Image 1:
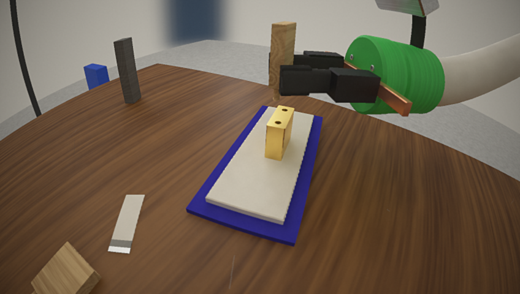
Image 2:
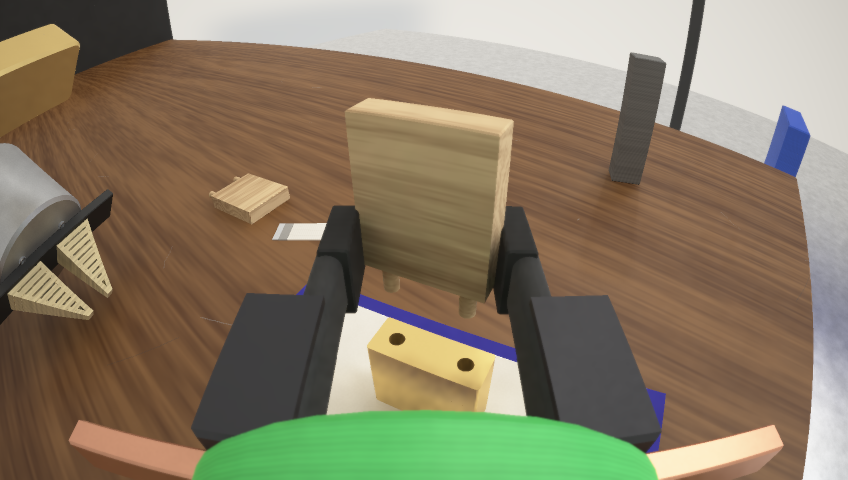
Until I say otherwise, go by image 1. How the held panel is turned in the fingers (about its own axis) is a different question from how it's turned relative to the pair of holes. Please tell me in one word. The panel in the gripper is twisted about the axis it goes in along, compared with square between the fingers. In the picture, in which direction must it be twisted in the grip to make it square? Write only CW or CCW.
CCW
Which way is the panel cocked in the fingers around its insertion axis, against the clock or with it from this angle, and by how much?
With the clock, 26°
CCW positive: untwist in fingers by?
+26°
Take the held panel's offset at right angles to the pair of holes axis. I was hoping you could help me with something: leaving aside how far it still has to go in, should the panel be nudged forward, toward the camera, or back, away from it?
back
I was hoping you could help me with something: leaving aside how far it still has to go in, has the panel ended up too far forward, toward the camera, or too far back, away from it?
forward
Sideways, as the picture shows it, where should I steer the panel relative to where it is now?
Further right
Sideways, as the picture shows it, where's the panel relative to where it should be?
Too far left
